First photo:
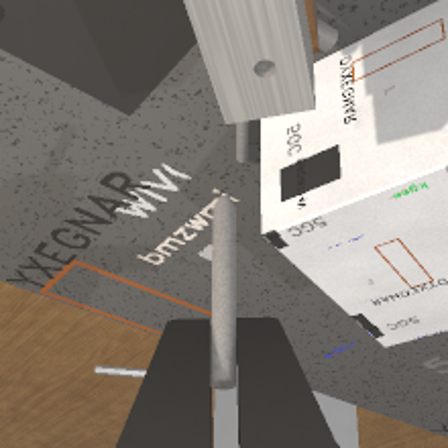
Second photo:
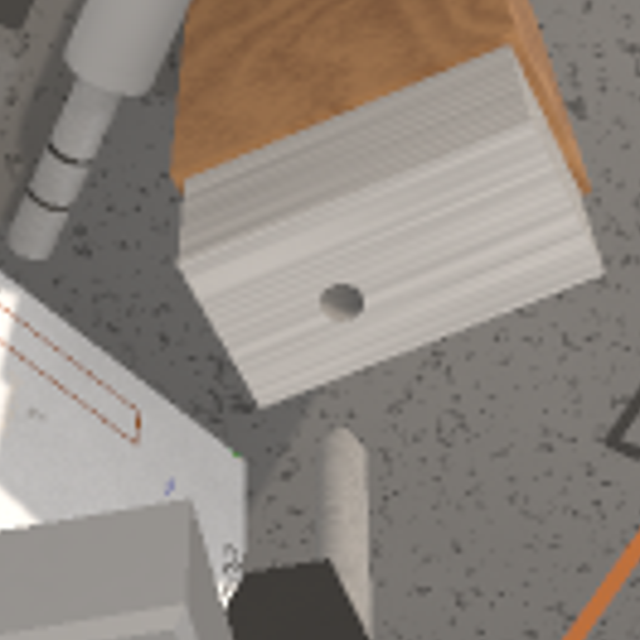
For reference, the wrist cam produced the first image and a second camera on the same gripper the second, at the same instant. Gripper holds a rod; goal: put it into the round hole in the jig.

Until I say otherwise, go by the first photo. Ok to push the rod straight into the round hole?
No. Shift the rod 7.4 mm to the right. Then push it straight in.
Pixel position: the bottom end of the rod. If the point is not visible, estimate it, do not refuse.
(224, 198)
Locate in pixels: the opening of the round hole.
(265, 69)
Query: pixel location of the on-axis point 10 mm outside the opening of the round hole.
(265, 108)
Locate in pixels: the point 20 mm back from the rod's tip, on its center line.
(224, 299)
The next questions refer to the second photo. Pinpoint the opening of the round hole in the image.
(341, 302)
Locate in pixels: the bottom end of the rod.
(340, 438)
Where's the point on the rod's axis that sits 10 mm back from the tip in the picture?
(341, 520)
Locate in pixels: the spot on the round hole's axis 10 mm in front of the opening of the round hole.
(345, 361)
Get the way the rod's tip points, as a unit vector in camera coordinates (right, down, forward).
[0.03, -0.39, 0.92]
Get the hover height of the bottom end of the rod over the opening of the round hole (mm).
31.2 mm
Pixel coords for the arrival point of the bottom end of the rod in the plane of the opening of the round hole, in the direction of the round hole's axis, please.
(329, 239)
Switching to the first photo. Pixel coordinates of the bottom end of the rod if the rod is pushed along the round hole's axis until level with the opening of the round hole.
(226, 67)
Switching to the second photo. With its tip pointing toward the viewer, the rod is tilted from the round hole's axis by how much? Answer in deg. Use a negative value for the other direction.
1
